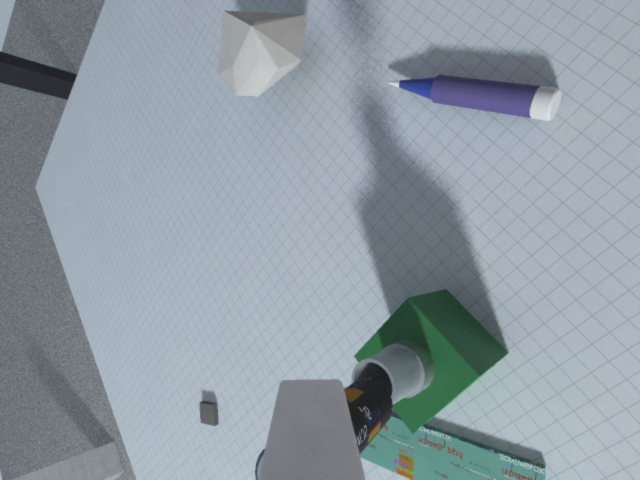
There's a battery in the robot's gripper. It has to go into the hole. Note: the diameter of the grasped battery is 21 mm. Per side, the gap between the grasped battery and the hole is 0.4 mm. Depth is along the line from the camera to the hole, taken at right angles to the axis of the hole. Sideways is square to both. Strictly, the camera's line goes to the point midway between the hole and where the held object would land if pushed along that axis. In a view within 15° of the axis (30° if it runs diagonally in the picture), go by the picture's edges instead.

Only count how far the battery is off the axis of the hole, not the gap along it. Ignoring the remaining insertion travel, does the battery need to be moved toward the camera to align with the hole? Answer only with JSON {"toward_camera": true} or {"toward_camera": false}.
{"toward_camera": false}
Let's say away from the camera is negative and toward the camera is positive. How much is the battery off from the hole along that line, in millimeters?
+10.5 mm
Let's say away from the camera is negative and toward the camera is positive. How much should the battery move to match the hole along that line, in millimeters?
-10.5 mm
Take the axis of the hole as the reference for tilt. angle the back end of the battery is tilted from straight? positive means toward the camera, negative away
+10°
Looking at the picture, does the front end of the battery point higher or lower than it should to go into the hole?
higher
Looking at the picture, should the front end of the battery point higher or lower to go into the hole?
lower
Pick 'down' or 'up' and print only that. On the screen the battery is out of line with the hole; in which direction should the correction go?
up
